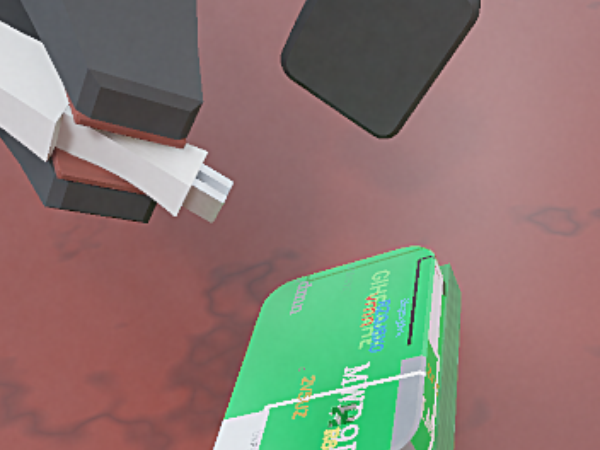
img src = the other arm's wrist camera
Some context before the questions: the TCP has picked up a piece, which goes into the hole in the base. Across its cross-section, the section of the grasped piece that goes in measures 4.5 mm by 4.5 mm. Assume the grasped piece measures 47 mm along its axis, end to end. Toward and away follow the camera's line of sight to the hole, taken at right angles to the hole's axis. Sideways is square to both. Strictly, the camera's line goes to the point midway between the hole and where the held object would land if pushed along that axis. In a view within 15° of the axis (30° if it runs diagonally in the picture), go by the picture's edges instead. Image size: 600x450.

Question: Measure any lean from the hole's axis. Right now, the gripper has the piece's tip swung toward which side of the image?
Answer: Right

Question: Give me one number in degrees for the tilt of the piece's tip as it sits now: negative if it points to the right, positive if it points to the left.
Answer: -30°

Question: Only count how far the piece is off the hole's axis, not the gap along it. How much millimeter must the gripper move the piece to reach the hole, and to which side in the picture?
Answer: 1 mm to the left

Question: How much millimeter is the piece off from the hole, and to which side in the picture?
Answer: 1 mm to the right

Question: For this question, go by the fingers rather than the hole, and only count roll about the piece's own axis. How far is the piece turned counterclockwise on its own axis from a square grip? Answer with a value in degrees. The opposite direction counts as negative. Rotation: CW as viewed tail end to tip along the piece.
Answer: -9

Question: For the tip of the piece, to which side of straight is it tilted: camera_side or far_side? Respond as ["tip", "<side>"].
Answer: ["tip", "camera_side"]

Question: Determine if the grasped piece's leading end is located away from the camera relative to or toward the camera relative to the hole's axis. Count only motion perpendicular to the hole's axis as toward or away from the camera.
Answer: Away

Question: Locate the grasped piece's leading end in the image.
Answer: (222, 202)

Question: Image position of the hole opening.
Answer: (342, 414)

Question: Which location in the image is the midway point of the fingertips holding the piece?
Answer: (123, 161)

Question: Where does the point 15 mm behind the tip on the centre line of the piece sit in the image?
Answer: (119, 142)

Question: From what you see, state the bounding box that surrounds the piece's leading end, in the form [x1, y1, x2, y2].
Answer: [213, 184, 232, 221]

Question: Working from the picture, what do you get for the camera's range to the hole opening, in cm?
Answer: 12.8 cm

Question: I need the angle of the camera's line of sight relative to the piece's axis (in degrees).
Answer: 88

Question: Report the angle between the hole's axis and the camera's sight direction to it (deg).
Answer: 52

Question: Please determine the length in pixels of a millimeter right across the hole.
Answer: 5.7

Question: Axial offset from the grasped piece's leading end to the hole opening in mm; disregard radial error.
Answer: 41 mm

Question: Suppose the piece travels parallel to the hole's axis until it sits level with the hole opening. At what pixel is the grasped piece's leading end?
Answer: (343, 402)

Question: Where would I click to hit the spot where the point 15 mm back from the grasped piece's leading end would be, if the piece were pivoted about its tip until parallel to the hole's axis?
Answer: (160, 100)
